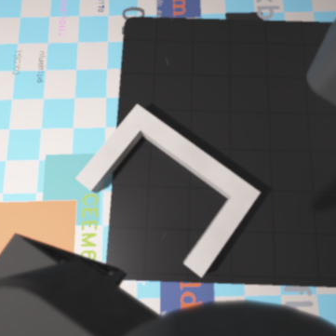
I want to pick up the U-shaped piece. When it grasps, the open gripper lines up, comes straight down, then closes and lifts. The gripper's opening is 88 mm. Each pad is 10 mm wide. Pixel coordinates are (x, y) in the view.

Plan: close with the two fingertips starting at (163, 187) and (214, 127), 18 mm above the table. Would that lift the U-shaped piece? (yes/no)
yes
